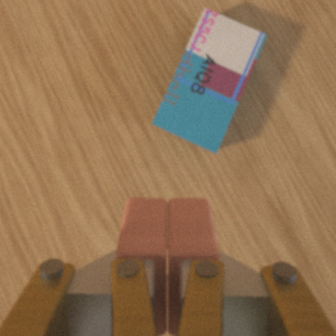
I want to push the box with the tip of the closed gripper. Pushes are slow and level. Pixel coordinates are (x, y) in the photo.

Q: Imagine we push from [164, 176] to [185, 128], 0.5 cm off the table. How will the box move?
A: It slides along with almost no turn.
